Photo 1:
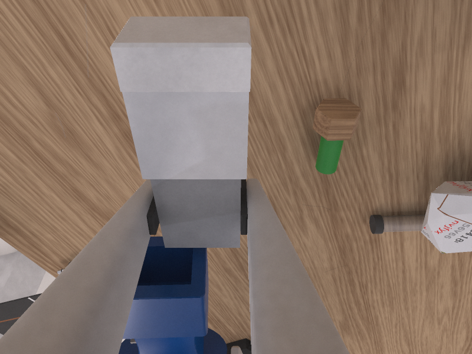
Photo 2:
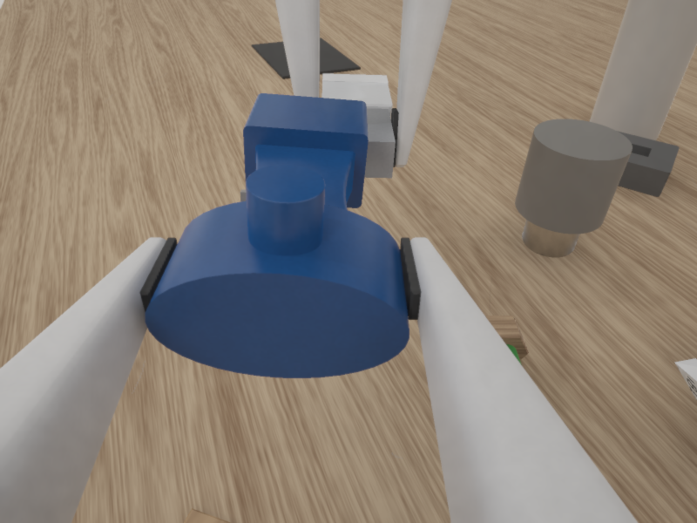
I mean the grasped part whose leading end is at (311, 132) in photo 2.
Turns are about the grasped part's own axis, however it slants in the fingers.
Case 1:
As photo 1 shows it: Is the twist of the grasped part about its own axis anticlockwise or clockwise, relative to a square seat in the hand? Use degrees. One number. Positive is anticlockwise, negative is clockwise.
+3.7

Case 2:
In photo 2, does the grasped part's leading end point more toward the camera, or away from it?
away
